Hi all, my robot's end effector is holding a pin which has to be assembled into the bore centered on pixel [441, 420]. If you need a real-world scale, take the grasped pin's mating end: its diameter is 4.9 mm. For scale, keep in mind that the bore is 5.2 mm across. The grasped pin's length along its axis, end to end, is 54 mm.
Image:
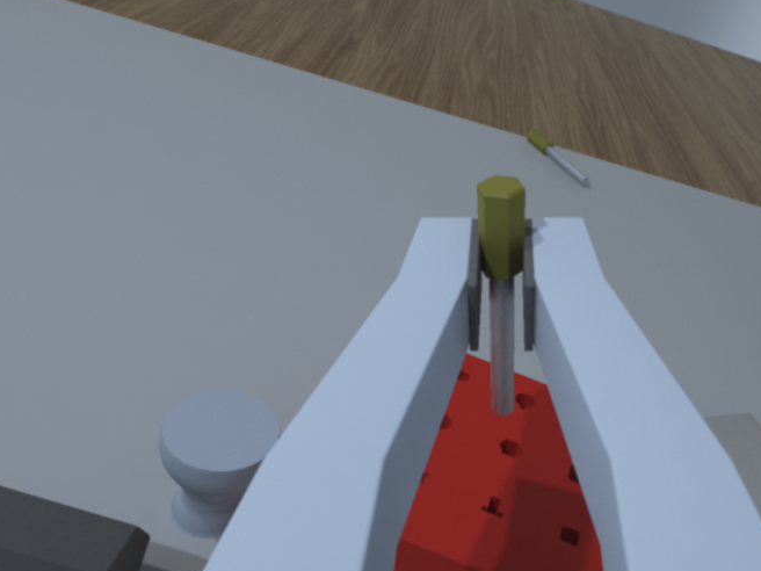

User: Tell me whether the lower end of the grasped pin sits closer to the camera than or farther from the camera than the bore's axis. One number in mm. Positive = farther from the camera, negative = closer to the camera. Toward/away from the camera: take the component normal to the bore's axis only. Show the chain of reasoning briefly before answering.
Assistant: Leading end at (502, 408), bore at (441, 420)
Gap along the axis ≈ 21.2 mm
Pushed straight in, it lands at (475, 474)
Its miss has a component of 37.3 px closer to the camera
Scale that way ≈ 3.01 px/mm
Offset = 37.3 / 3.01 = 12.4 mm
Answer: -12.4
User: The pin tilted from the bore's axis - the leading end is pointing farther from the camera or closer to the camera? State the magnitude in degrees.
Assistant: farther, 7 degrees
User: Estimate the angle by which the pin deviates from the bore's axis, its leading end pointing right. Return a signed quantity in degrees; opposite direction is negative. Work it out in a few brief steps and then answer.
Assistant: Leading end at (502, 408)
50 mm back along its center line: (501, 206)
If it were straight, that would be at (584, 211)
The difference has a component of 79.1 px left
At about 5.55 px/mm, that's 79.1 / 5.55 = 14.3 mm
Its upper end leans asin(14.3 / 50) = 17° that way, so its leading end points right
Answer: 17
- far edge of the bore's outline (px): (444, 414)
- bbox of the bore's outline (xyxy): [431, 413, 452, 428]
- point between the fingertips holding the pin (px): (502, 250)
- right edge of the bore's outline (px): (451, 424)
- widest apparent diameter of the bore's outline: 21 px
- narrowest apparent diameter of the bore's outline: 15 px
